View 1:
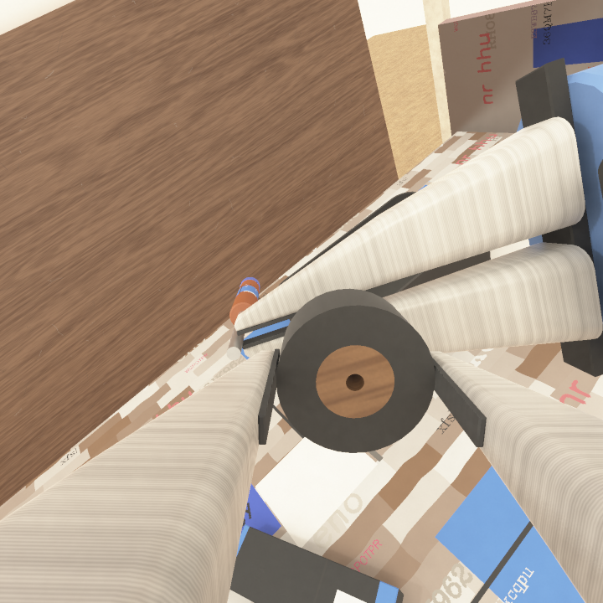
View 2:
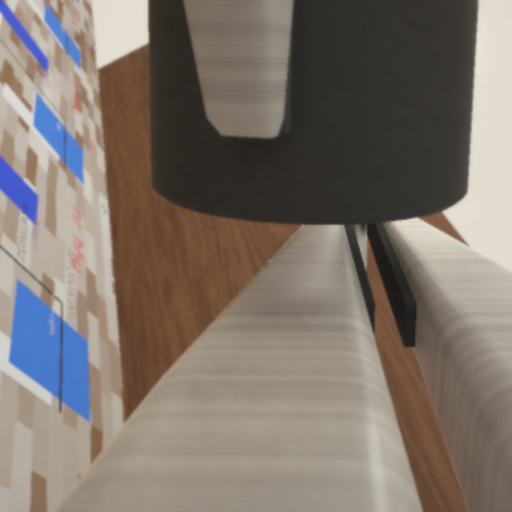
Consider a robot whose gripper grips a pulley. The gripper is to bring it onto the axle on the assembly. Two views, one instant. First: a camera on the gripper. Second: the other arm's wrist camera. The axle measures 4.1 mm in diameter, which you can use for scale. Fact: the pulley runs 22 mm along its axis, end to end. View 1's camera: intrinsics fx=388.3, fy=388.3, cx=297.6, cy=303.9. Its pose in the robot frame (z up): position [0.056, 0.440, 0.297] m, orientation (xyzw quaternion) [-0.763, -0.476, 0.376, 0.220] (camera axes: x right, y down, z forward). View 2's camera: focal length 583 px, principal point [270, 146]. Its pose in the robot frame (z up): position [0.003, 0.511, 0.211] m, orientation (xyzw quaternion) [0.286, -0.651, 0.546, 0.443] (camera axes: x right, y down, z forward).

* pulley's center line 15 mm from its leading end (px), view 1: [352, 371]
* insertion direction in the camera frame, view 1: [-0.08, -0.21, 0.98]
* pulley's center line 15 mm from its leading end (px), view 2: [309, 62]
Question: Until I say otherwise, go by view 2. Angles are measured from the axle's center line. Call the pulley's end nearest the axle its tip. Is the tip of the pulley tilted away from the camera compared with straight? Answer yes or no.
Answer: no
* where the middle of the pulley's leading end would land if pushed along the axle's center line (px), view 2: [306, 201]
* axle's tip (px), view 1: [233, 353]
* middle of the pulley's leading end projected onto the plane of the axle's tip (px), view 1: [345, 349]
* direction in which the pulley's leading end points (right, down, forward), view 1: [0.03, -0.22, 0.98]
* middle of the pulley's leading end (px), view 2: [306, 185]
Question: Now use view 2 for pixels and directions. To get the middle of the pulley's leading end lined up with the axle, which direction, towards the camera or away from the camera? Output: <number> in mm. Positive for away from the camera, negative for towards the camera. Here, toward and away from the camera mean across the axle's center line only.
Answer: +31.9
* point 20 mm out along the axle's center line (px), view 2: [359, 25]
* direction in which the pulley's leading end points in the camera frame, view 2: [-0.01, 0.99, 0.14]
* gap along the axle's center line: 2.1 mm
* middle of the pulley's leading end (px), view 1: [346, 351]
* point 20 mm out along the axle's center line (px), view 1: [226, 381]
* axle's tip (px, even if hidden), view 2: [357, 141]
